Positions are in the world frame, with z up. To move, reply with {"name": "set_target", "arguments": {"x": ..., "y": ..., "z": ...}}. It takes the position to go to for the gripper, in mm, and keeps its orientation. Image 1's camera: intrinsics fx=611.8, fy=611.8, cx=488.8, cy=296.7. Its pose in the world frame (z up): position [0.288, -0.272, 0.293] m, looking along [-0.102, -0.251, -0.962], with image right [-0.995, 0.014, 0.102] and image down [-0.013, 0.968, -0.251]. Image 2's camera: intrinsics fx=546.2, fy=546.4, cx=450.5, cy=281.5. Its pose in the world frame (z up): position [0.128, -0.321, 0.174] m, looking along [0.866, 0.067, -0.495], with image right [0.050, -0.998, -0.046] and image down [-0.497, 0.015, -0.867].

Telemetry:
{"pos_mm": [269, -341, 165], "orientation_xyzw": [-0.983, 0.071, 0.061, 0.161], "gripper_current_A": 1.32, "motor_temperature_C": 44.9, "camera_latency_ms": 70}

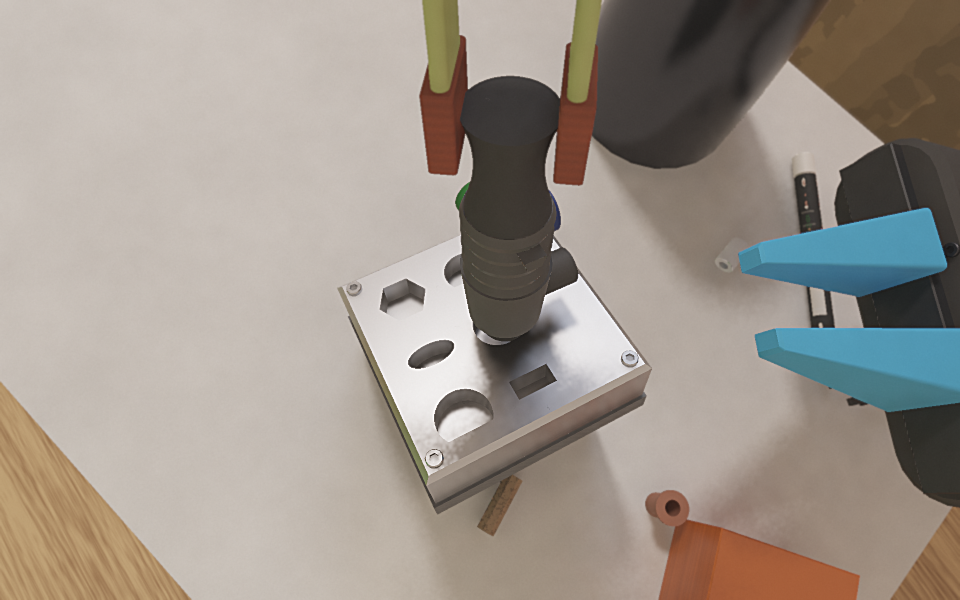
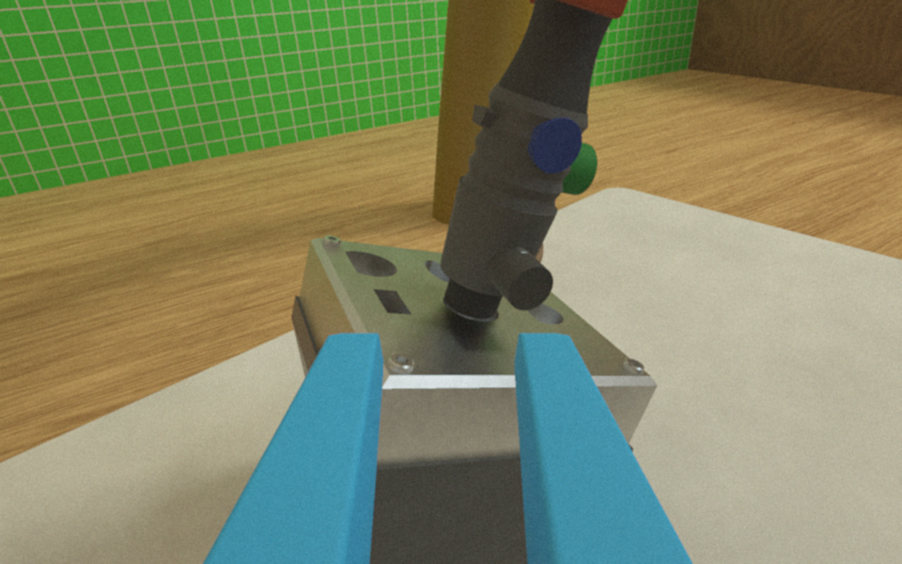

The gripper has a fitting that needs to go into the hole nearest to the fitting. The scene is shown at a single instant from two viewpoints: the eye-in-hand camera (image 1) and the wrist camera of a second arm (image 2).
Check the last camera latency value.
70 ms
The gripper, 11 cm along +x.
{"name": "set_target", "arguments": {"x": 379, "y": -341, "z": 165}}
